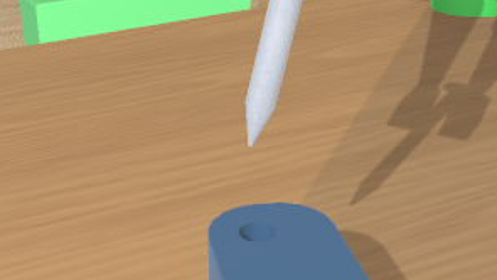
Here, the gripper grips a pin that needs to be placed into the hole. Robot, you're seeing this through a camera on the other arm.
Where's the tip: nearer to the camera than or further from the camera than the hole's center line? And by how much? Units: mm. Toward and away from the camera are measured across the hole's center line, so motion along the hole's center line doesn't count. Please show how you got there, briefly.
Tip at [250, 145], hole at [257, 231]
Gap along the axis ≈ 20.4 mm
Pushed straight in, it lands at [250, 233]
Its miss has a component of 1.6 px nearer to the camera
Scale that way ≈ 2.36 px/mm
Offset = 1.6 / 2.36 = 0.7 mm
Final answer: Nearer, 0.7 mm

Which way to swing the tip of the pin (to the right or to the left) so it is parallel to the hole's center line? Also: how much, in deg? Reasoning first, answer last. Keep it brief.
Tip at [250, 145]
20 mm back along its center line: [273, 52]
If it were straight, that would be at [249, 50]
The difference has a component of 23.3 px to the right
At about 5.23 px/mm, that's 23.3 / 5.23 = 4.5 mm
Its tail end leans asin(4.5 / 20) = 13° that way, so its tip points to the left
Final answer: Right, 13 degrees

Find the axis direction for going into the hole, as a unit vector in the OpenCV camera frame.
[0.04, 0.91, 0.42]

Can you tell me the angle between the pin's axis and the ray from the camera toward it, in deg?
67 degrees

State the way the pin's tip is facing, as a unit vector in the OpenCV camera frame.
[-0.19, 0.88, 0.43]
